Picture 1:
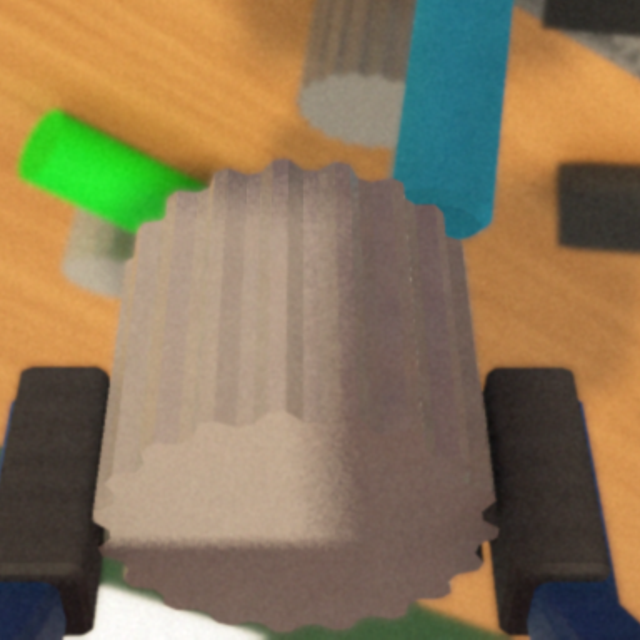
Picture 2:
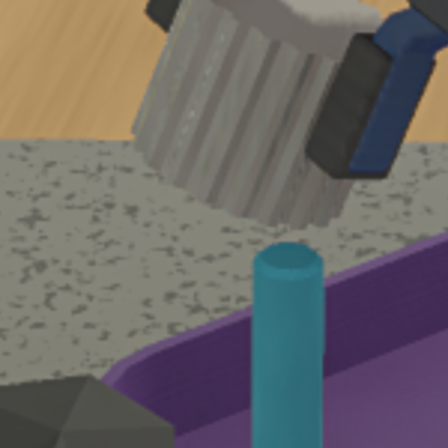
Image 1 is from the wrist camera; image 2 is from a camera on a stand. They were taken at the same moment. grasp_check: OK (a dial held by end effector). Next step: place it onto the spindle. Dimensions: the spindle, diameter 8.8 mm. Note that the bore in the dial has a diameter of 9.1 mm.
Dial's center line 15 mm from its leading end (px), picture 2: (278, 66)
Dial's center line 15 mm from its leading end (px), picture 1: (296, 437)
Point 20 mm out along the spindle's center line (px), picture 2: (290, 110)
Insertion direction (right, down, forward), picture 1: [0.15, -0.87, 0.47]
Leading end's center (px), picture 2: (235, 170)
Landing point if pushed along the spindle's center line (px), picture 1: (310, 206)
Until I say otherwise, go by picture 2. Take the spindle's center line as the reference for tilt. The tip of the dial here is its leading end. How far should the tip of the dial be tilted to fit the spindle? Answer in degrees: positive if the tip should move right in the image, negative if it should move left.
+20°
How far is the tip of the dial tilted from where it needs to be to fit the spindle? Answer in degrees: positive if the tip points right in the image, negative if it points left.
-20°
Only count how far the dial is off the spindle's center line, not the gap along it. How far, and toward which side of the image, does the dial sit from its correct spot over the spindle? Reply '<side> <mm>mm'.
left 6.6mm
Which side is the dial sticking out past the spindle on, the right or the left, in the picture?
left
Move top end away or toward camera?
toward
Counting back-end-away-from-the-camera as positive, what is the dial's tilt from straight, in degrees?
4 degrees
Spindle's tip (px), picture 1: (439, 222)
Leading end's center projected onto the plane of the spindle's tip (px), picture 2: (235, 220)
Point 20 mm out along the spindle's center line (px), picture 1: (411, 457)
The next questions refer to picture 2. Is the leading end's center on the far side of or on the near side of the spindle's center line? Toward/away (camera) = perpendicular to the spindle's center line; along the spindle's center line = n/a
Far side
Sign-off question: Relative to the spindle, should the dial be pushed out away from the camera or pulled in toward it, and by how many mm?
In toward the camera, 8.7 mm
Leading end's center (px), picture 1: (297, 283)
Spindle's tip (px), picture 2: (288, 255)
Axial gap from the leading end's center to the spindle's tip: 7.1 mm
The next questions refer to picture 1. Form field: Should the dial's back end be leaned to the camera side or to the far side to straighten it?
The back end should be leaned 19° to the far side.
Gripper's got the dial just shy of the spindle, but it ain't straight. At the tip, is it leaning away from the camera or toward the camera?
Away
